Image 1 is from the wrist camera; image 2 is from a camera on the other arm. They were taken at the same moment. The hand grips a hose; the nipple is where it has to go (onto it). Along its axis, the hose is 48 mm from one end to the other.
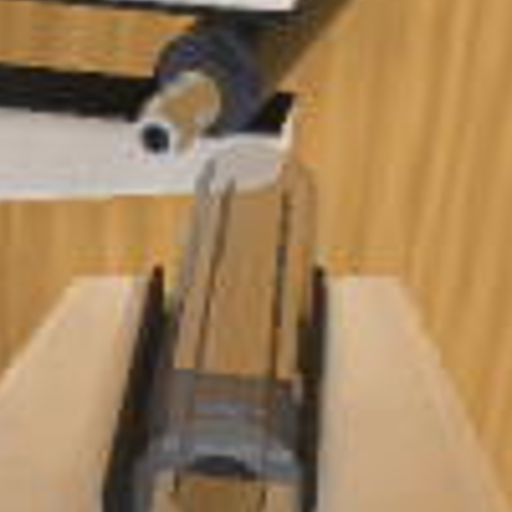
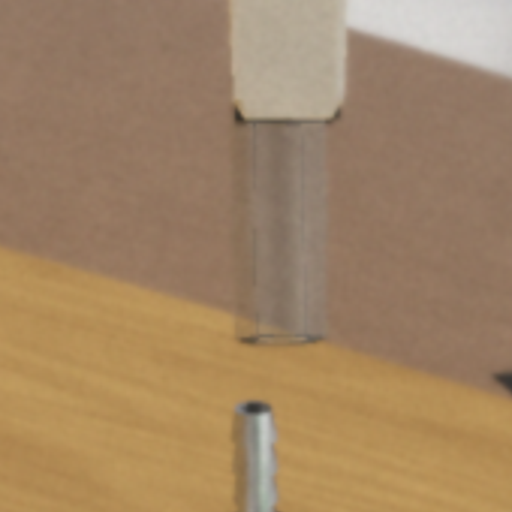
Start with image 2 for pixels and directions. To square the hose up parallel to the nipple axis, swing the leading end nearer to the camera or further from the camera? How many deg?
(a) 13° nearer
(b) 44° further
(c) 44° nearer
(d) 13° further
d
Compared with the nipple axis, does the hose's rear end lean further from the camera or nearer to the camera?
further
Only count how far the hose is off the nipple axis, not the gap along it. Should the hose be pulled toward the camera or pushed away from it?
pulled
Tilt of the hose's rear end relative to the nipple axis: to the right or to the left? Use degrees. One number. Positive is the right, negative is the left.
0
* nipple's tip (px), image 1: (155, 138)
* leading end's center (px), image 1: (256, 202)
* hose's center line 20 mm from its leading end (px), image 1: (243, 303)
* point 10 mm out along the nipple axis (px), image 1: (116, 179)
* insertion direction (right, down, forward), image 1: [0.22, -0.33, 0.92]
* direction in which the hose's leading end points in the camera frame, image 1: [0.00, -0.34, 0.94]
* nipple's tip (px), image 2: (253, 408)
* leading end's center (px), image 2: (281, 339)
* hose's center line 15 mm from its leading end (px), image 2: (279, 205)
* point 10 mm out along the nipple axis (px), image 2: (250, 318)
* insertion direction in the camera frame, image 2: [0.00, 0.90, 0.43]
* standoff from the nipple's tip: 4 mm
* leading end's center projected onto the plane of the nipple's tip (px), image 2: (281, 373)
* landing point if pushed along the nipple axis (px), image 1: (269, 185)
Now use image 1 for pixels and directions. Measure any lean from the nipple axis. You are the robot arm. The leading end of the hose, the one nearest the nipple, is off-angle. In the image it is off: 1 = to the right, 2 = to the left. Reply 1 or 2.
2
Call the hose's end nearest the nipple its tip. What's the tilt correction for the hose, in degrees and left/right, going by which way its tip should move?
13° right
